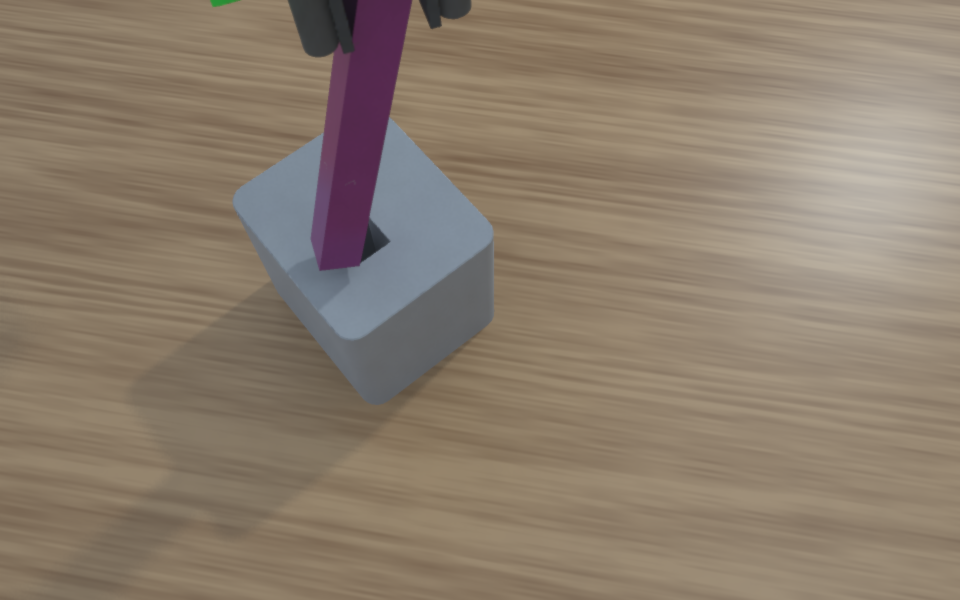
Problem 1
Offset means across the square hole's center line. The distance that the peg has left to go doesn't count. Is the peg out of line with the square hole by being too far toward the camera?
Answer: Yes

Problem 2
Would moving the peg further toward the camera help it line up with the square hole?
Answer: No

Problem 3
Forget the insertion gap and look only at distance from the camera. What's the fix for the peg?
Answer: Move it away from the camera.

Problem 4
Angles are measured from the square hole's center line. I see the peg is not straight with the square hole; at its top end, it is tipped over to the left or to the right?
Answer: It is tipped to the right.

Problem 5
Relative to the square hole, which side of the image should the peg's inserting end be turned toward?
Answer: Right

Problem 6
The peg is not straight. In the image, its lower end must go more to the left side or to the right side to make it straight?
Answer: right

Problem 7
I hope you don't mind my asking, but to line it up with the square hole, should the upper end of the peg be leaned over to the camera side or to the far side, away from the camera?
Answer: Camera side

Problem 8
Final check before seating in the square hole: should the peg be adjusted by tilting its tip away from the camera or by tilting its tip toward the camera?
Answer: It should be adjusted by tilting its tip 7.0° away from the camera.

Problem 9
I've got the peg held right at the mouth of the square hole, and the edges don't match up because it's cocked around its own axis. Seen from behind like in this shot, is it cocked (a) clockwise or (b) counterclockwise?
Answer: a

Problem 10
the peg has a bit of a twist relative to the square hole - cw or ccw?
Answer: cw

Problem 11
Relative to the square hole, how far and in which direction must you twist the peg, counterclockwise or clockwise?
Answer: Twist it 22.0° counterclockwise.

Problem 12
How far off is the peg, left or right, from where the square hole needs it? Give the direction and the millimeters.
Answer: 7.0 mm left

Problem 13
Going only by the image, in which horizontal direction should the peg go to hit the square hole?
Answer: Rightward
